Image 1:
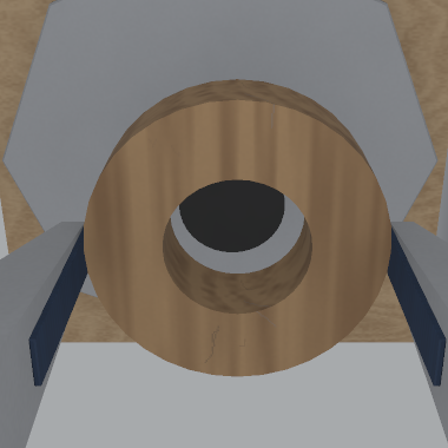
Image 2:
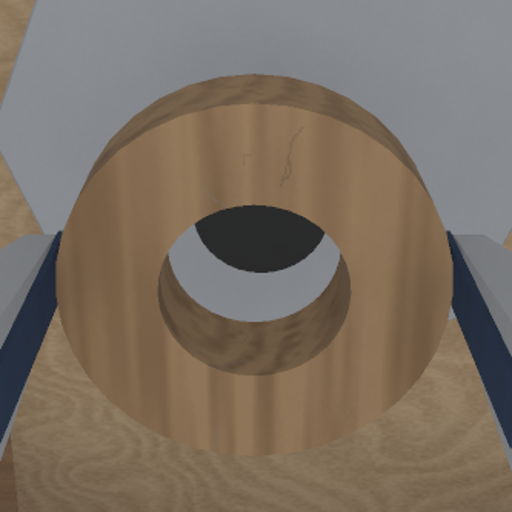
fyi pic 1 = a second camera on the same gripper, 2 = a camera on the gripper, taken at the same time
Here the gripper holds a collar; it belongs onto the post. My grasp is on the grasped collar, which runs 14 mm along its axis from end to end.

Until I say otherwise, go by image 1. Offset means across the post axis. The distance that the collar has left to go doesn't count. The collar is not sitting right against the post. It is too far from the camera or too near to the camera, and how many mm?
Too near to the camera, by 2 mm.

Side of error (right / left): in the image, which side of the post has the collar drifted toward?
Right

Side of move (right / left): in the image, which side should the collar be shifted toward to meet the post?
Left

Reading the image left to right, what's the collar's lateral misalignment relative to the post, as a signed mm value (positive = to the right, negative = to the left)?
+1 mm

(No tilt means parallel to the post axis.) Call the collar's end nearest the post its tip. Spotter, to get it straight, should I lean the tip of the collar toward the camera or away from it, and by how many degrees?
Toward the camera, 2.2°

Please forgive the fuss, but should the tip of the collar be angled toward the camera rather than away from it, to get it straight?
Yes
